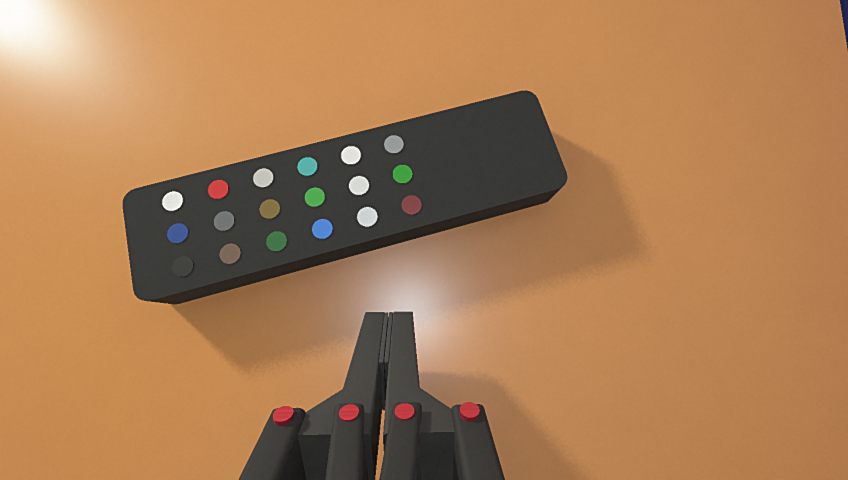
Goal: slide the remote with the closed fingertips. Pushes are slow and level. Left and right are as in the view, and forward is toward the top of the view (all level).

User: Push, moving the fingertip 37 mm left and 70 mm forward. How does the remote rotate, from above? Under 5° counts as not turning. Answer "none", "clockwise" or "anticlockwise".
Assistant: clockwise

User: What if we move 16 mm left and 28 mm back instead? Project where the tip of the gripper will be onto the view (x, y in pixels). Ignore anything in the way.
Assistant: (338, 423)

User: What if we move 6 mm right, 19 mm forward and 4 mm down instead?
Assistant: (409, 280)
